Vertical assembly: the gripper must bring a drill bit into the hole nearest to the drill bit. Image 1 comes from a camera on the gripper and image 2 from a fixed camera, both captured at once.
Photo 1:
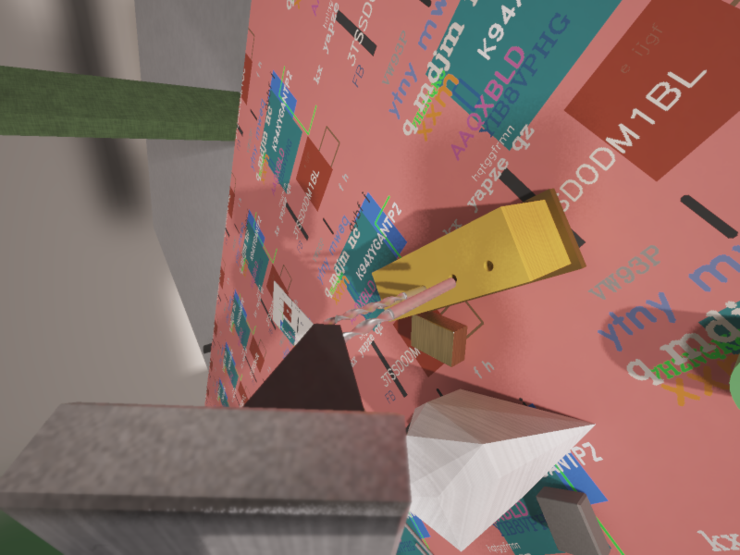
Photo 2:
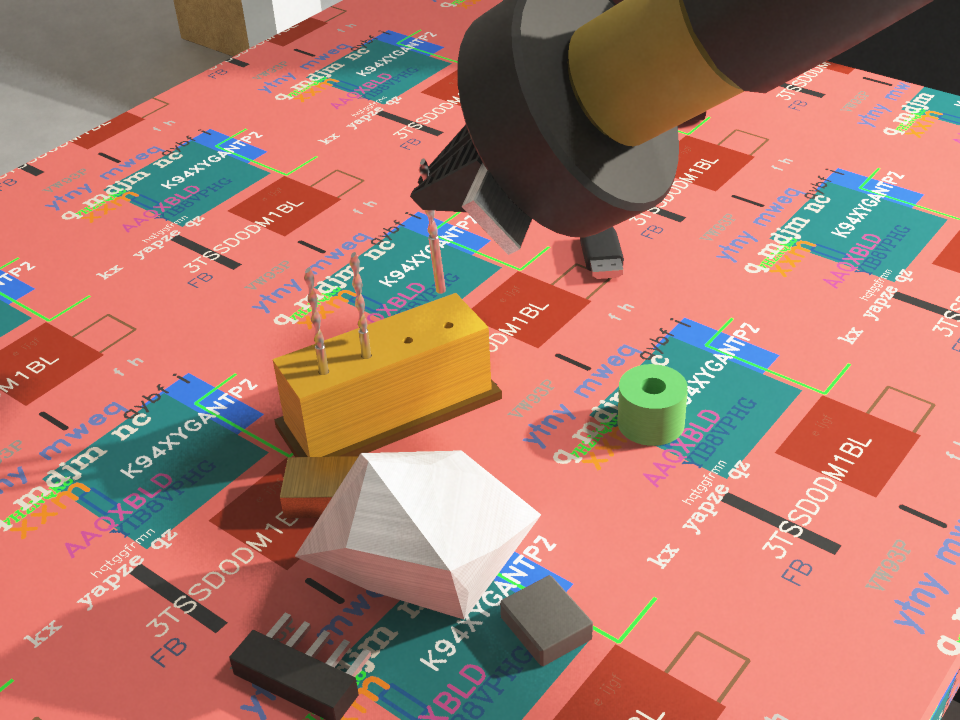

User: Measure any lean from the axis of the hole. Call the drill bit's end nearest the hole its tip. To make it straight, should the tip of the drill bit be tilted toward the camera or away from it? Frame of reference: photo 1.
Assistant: The tip should be tilted 6° away from the camera.
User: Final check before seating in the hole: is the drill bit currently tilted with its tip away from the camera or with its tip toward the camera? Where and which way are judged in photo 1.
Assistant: It is tilted with its tip 6° toward the camera.
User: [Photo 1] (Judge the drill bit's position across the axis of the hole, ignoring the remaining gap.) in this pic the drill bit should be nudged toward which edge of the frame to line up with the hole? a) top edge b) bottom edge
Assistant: a
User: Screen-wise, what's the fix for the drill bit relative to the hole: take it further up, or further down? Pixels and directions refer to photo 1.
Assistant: Take it further up on the screen.
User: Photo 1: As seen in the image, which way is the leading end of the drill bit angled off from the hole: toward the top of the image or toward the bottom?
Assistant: top
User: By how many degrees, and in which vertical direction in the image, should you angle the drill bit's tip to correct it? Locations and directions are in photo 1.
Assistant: 6° down
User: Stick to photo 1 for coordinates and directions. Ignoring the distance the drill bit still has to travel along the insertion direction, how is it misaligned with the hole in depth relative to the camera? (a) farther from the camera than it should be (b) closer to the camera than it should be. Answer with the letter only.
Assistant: a
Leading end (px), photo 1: (452, 282)
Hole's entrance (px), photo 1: (488, 266)
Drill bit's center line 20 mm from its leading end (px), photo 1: (409, 304)
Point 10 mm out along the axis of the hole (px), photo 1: (472, 271)
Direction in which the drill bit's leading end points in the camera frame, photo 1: [0.78, -0.33, 0.52]
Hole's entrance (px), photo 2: (448, 325)
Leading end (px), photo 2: (441, 290)
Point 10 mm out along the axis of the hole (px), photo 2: (446, 304)
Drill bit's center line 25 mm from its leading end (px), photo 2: (434, 242)
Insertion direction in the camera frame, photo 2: [0.04, 0.77, 0.63]
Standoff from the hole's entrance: 19 mm
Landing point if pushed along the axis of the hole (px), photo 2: (443, 329)
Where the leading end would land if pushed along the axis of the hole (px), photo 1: (483, 271)
